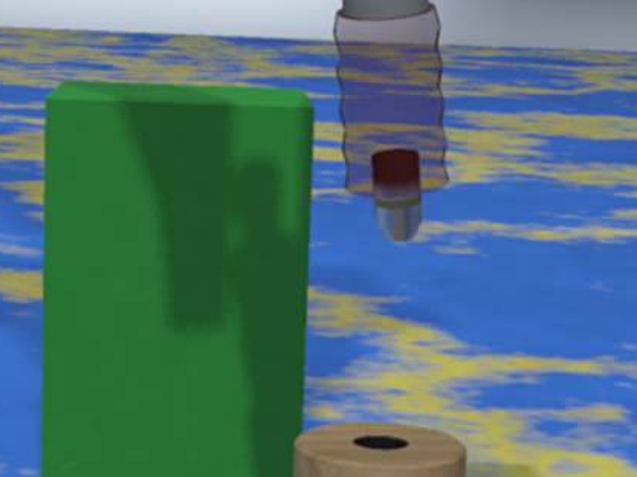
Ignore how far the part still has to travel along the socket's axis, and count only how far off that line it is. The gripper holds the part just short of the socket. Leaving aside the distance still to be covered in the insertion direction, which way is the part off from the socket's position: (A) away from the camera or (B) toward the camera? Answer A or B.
B

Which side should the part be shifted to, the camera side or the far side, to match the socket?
The far side, 1.5 mm.

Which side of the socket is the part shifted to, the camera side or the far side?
The camera side, 1.5 mm.

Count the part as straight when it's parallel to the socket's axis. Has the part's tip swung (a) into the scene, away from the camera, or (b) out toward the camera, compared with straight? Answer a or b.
a

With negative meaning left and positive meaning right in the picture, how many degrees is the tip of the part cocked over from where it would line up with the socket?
6°

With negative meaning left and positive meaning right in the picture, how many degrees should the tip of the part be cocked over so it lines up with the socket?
-6°

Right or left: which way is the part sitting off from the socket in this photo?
right
